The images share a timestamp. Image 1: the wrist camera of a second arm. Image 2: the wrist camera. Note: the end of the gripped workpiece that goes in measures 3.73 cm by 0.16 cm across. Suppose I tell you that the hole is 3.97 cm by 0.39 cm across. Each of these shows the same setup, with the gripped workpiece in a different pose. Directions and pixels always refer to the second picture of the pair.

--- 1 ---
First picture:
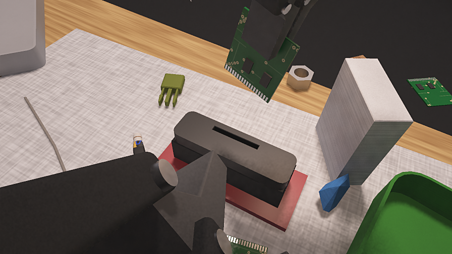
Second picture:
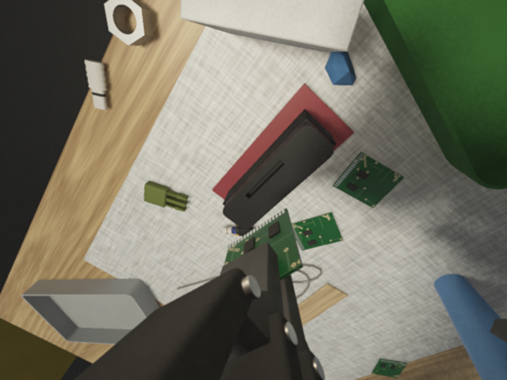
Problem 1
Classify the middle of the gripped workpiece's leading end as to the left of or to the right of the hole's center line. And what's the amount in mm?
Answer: 1.9 mm right
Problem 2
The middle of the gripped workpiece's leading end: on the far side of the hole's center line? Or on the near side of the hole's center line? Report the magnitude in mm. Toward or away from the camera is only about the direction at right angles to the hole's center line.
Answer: 3.1 mm to the near side
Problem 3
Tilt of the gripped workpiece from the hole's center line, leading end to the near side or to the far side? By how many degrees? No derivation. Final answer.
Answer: 12° to the far side
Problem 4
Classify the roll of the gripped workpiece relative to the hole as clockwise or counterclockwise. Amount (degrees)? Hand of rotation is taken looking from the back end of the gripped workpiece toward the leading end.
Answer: 13° clockwise
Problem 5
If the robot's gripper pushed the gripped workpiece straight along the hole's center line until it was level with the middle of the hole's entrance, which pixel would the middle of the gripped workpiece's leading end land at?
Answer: (267, 177)

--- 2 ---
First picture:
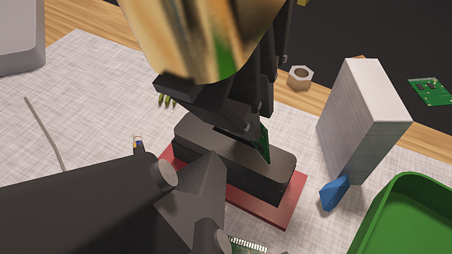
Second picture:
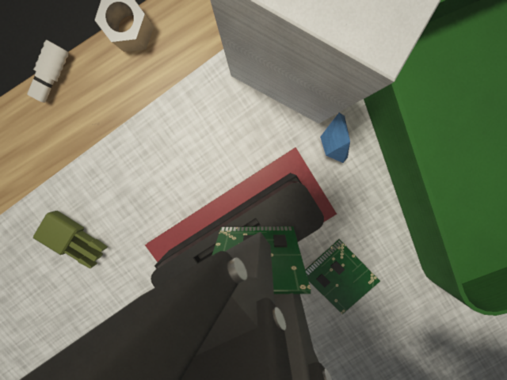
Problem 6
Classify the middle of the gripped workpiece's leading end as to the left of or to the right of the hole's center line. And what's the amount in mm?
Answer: 14.7 mm right
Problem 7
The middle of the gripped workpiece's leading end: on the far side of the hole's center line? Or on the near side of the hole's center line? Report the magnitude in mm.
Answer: 10.7 mm to the near side
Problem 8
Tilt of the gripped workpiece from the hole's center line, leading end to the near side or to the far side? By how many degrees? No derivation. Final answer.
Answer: 12° to the near side
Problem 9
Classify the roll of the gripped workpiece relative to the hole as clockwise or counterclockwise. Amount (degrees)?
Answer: 32° clockwise
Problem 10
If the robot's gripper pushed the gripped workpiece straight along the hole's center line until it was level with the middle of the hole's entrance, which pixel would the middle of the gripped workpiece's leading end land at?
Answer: (256, 226)

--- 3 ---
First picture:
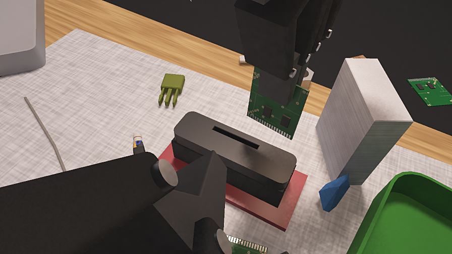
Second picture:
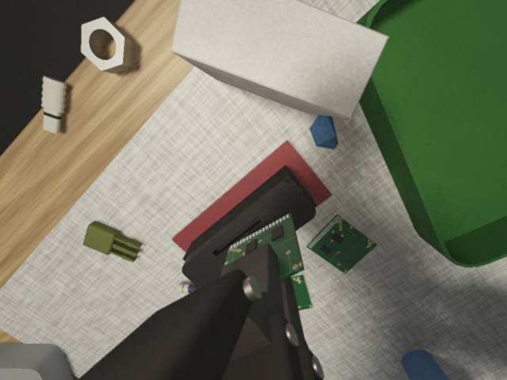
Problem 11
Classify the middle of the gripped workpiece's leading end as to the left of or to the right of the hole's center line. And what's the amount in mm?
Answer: 13.2 mm right
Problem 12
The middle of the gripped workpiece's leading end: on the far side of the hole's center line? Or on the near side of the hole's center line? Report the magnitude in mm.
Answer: 19.9 mm to the near side
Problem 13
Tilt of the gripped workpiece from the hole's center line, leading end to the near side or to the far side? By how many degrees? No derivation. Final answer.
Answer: 2° to the far side
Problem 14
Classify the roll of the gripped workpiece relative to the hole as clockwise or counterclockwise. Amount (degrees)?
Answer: 8° clockwise
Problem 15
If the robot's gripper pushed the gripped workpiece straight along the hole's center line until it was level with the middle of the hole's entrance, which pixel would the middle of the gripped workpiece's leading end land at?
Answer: (260, 212)
